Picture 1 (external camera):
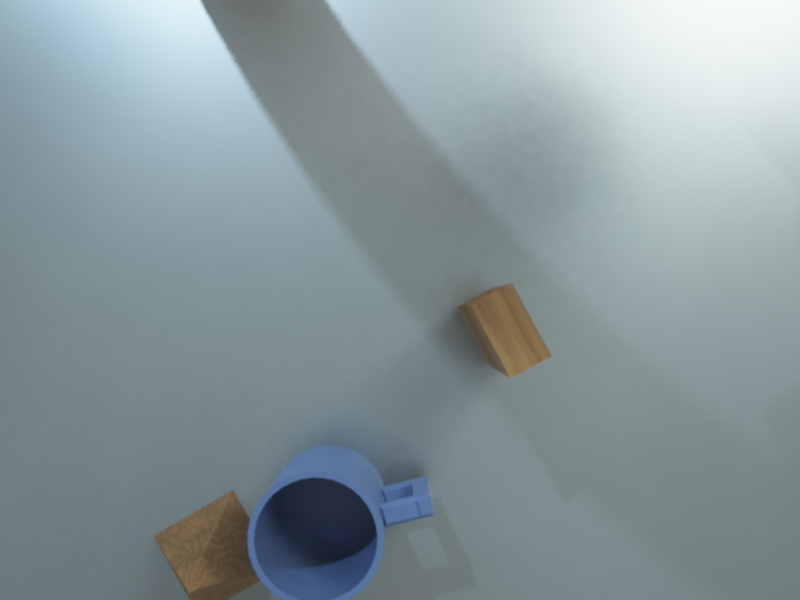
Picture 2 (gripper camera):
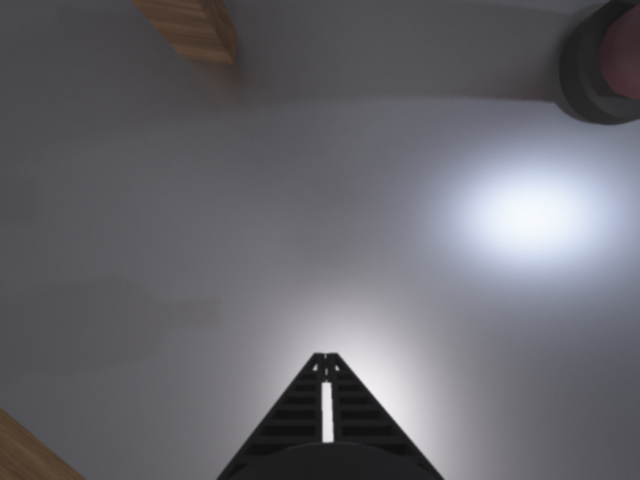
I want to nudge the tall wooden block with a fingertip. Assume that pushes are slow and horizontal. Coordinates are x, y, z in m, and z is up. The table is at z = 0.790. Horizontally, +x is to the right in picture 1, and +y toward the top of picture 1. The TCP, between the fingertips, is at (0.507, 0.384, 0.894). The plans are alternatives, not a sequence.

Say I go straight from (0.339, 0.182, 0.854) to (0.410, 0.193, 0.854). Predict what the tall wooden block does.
It starts to tip over.

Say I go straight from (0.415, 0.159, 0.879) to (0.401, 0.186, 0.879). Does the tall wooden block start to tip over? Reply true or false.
true
